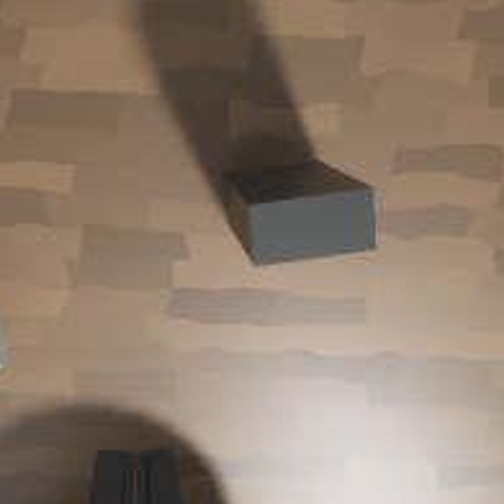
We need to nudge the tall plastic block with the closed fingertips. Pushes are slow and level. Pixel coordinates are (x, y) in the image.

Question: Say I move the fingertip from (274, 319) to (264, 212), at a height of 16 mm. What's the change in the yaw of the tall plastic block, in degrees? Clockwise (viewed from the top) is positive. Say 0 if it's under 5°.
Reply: 13

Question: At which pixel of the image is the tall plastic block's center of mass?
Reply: (289, 207)

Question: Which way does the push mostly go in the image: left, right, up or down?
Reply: up
